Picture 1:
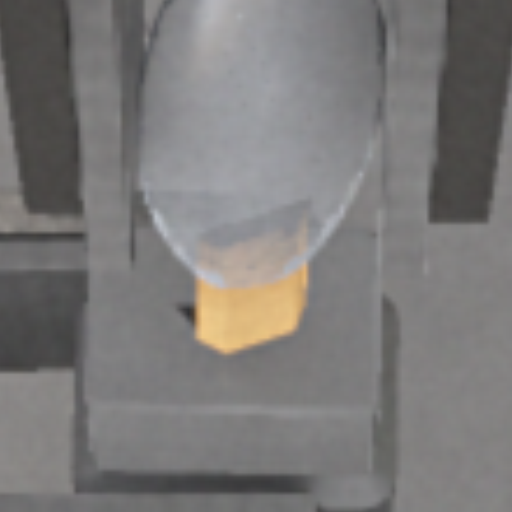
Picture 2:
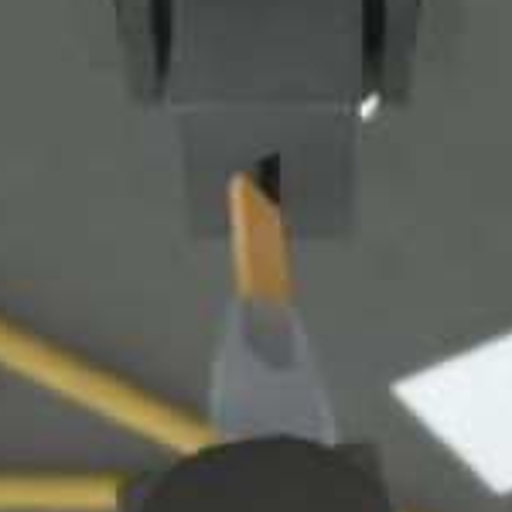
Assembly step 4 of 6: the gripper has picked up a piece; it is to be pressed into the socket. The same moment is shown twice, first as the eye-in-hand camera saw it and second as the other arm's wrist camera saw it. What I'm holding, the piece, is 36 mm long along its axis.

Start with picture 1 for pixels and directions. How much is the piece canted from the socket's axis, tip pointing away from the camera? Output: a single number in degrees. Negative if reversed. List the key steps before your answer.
Tip at [255, 333]
30 mm back along its center line: [263, 21]
If it were straight, that would be at [252, 71]
The difference has a component of 51.2 px further from the camera
At about 18.74 px/mm, that's 51.2 / 18.74 = 2.7 mm
Its rear end leans asin(2.7 / 30) = 5° that way, so its tip points nearer to the camera
Answer: -5
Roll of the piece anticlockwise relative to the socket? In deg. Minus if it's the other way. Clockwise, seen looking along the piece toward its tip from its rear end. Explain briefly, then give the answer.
Across its tip, its midline runs from [205, 349] to [305, 317]
Matched to the socket, that would run from [202, 331] to [309, 334]
So it's rolled about 22° anticlockwise
Answer: 22
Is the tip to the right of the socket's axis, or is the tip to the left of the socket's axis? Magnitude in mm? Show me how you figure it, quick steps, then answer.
Tip at [255, 333], socket at [233, 317]
Gap along the axis ≈ 0.3 mm
Pushed straight in, it lands at [255, 335]
Its miss has a component of 21.6 px to the right
Scale that way ≈ 16.84 px/mm
Offset = 21.6 / 16.84 = 1.3 mm
Answer: right, 1.3 mm
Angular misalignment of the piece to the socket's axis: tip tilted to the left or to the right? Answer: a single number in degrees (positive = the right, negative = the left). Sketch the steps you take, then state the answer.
Tip at [255, 333]
30 mm back along its center line: [263, 21]
If it were straight, that would be at [252, 71]
The difference has a component of 11.3 px to the right
At about 20.51 px/mm, that's 11.3 / 20.51 = 0.6 mm
Its rear end leans asin(0.6 / 30) = 1° that way, so its tip points to the left
Answer: -1
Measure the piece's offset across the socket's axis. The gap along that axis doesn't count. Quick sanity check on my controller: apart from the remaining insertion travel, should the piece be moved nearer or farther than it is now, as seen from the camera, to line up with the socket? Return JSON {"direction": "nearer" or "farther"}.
{"direction": "farther"}
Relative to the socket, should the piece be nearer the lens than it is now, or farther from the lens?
Farther
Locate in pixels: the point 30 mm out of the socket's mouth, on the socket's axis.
[226, 53]
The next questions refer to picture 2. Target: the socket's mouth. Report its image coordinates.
[268, 179]
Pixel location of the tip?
[251, 193]
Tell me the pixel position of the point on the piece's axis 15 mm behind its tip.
[271, 403]
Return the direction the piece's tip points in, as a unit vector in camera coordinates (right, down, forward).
[-0.09, -0.95, 0.31]
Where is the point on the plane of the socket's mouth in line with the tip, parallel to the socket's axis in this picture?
[251, 189]
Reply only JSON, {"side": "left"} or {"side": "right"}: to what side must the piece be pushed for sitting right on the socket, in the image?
{"side": "right"}
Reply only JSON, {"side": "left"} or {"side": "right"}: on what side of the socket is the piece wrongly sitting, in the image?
{"side": "left"}
